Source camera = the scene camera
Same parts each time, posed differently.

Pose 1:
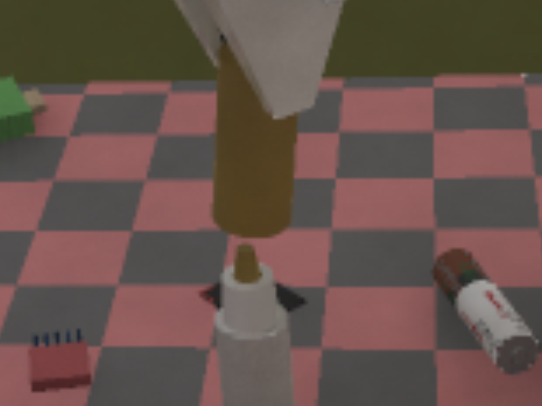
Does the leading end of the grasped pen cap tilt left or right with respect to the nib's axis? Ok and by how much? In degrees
Left, 7°

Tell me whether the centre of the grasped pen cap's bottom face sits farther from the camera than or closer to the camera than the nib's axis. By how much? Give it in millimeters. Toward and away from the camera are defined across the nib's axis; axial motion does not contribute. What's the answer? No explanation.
Closer, 5 mm

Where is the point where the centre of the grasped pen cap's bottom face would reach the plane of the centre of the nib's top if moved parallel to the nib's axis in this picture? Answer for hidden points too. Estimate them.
(255, 258)

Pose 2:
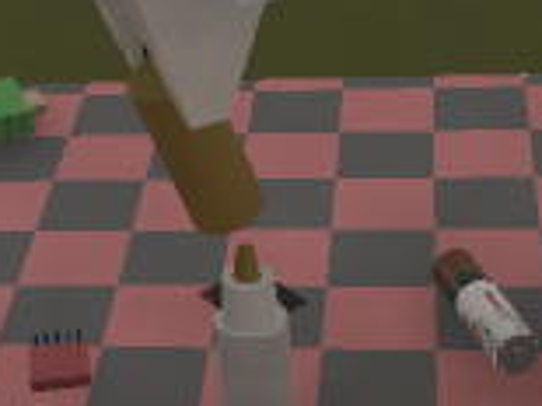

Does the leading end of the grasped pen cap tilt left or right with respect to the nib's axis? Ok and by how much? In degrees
Right, 16°

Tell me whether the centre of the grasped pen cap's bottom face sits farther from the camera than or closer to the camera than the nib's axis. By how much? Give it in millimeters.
Farther, 6 mm

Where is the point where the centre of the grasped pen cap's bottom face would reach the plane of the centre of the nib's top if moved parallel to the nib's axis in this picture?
(230, 236)
